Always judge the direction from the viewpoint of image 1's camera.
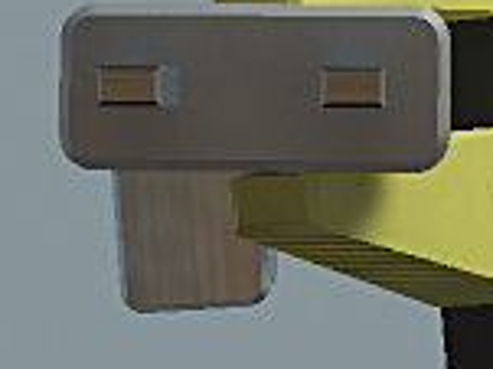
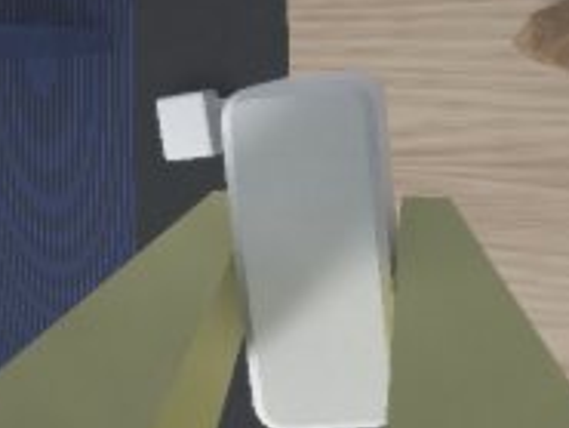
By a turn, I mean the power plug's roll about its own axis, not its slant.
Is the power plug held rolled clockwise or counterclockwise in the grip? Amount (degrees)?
5.8° clockwise

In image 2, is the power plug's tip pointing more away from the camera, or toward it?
Away
